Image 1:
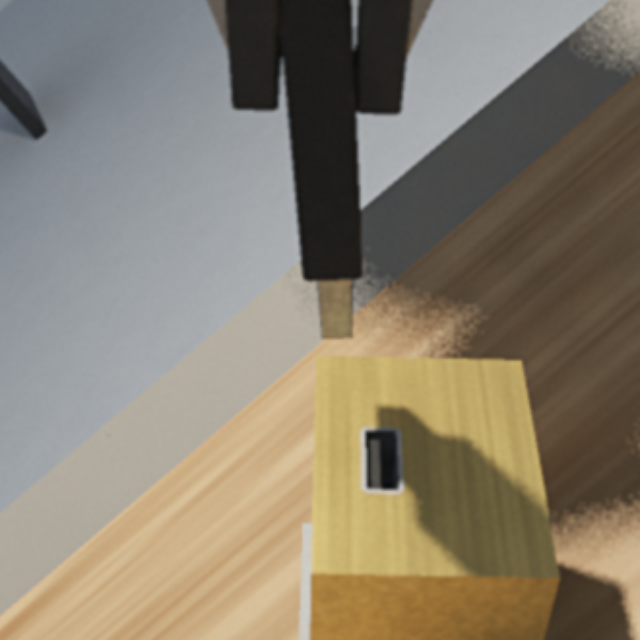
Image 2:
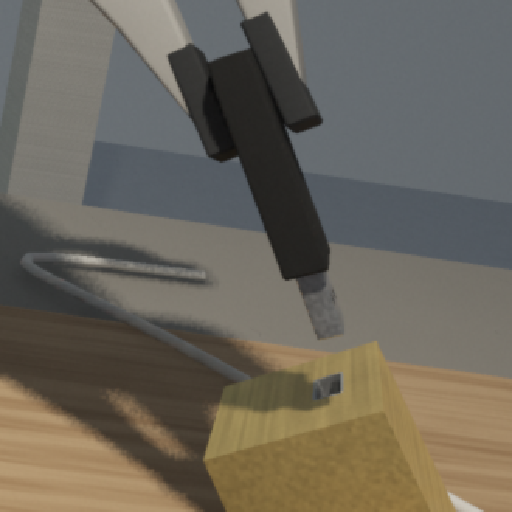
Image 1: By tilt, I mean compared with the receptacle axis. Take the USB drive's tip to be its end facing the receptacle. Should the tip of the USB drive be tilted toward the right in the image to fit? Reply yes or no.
no
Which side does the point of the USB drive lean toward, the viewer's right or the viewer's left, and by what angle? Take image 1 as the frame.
The viewer's right, 5°
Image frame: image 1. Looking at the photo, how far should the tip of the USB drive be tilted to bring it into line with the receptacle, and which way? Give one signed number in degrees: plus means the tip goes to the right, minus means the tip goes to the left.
-5°
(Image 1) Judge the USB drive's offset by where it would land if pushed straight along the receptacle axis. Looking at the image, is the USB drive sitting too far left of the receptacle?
Yes
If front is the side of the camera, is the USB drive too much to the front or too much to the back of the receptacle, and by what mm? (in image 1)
Too much to the back, 15.2 mm.
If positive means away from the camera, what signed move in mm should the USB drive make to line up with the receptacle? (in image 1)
-15.2 mm
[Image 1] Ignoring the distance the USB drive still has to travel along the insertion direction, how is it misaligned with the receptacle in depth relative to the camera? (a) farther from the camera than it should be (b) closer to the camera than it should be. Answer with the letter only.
a
